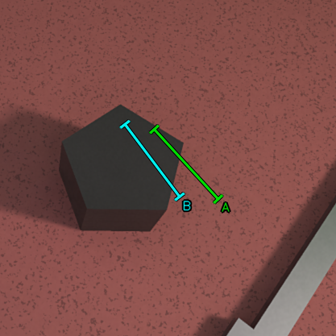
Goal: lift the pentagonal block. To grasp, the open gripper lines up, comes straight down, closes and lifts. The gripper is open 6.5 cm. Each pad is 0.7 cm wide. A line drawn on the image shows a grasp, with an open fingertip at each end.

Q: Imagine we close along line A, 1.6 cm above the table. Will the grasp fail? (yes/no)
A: yes
